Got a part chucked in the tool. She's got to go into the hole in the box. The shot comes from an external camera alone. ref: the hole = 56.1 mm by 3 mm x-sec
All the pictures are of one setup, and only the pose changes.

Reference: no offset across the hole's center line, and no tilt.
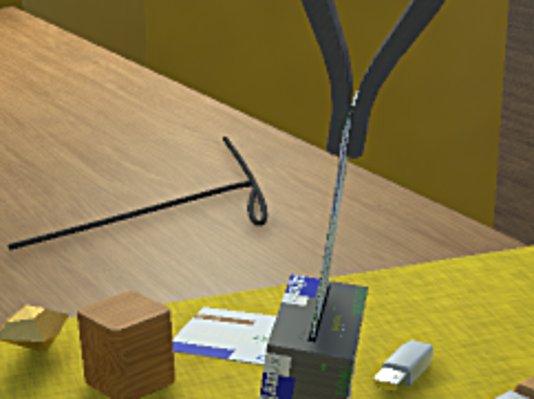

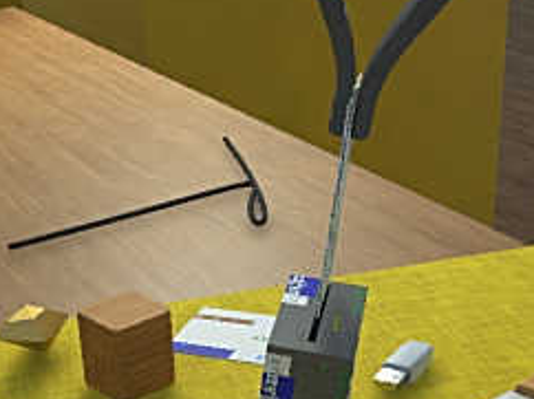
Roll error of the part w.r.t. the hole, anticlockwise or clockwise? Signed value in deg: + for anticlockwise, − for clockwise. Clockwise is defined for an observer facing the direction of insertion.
0
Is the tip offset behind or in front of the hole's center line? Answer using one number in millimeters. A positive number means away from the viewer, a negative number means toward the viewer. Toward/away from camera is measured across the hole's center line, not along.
6
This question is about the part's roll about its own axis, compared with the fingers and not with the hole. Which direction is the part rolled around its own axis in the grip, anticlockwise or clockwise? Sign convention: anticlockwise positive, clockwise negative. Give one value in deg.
-7
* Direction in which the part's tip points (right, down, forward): [-0.08, 0.87, 0.49]
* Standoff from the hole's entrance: 6 mm

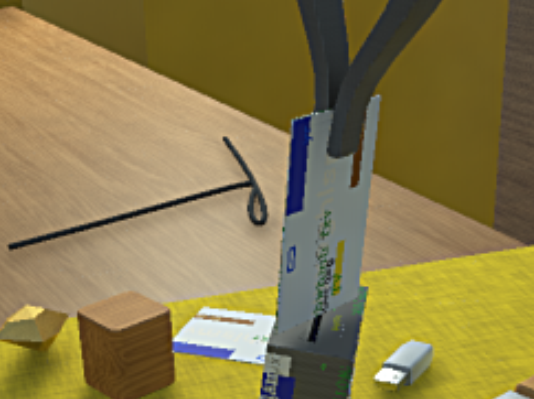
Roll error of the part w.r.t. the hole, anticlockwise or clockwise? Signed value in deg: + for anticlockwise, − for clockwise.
-31
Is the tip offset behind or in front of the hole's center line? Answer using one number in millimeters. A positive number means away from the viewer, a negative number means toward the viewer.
-10
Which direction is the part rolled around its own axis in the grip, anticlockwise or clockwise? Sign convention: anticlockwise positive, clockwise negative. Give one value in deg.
0
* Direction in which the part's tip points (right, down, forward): [-0.03, 0.87, 0.48]
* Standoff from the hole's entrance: 3 mm

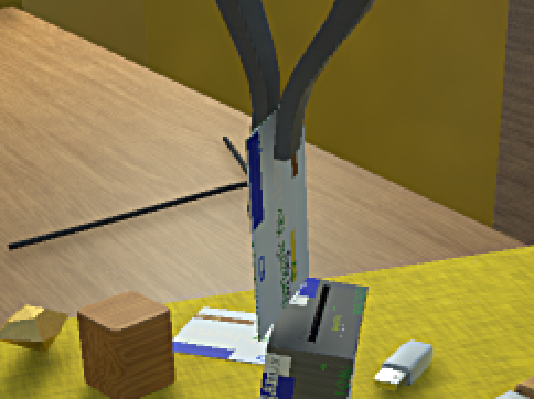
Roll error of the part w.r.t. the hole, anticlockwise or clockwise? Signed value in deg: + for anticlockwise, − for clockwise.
-13
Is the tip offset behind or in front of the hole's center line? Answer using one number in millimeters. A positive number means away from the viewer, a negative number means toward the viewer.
-10
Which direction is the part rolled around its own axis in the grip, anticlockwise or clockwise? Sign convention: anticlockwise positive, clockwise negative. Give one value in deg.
1
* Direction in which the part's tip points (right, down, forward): [0.10, 0.80, 0.60]
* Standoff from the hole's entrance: 5 mm

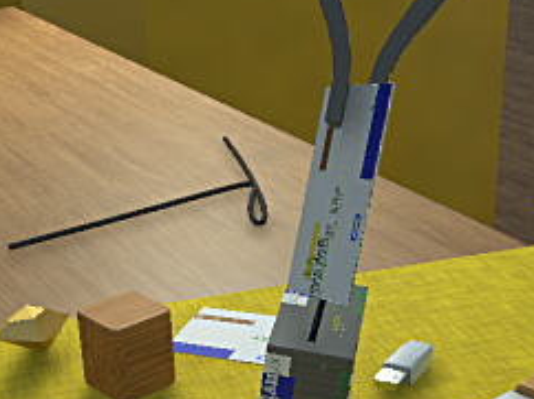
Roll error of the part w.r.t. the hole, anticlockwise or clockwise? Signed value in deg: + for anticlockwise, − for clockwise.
31
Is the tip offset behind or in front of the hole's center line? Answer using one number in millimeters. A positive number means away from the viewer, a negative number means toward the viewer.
-7
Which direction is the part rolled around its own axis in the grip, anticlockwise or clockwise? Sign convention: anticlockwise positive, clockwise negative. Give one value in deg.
31
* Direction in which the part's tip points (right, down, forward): [-0.18, 0.97, 0.16]
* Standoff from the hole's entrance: 10 mm

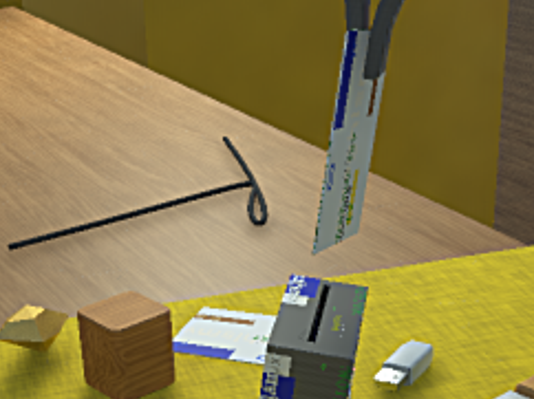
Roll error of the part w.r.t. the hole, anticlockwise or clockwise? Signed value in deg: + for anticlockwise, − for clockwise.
-15
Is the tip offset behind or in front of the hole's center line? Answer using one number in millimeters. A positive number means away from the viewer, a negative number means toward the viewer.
14
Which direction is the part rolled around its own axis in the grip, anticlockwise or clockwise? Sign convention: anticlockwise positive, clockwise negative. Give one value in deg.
-8
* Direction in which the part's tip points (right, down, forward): [-0.11, 0.92, 0.37]
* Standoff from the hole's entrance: 26 mm

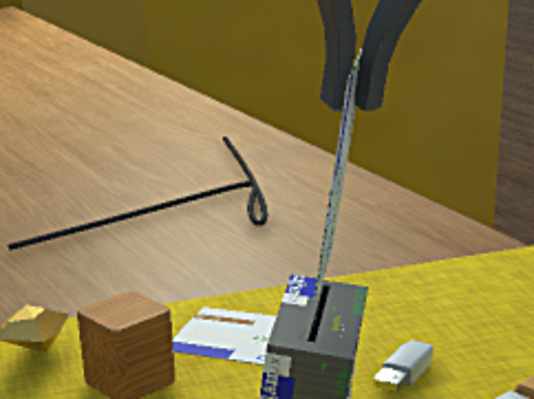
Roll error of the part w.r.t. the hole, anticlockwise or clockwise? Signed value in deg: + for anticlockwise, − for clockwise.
-1
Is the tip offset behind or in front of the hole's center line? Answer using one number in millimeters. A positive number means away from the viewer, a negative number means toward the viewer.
-9
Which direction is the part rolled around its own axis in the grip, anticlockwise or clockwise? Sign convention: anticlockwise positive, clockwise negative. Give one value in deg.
-30
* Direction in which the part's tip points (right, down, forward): [-0.08, 0.85, 0.52]
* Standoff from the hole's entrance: 21 mm

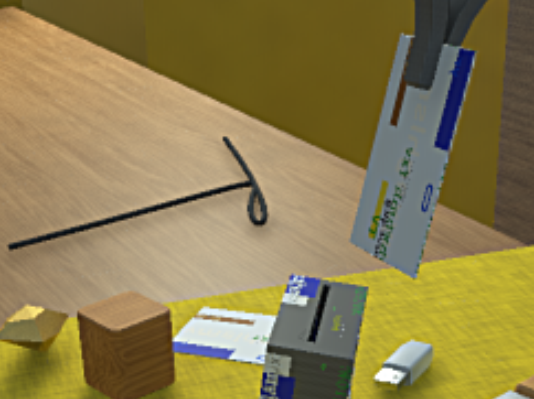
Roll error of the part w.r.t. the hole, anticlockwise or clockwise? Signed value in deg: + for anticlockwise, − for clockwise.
31
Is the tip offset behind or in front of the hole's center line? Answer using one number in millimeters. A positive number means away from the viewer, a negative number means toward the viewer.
0
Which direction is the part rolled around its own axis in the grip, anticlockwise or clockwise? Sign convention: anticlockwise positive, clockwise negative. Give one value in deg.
1
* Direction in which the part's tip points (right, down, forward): [-0.19, 0.92, 0.34]
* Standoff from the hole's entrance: 27 mm
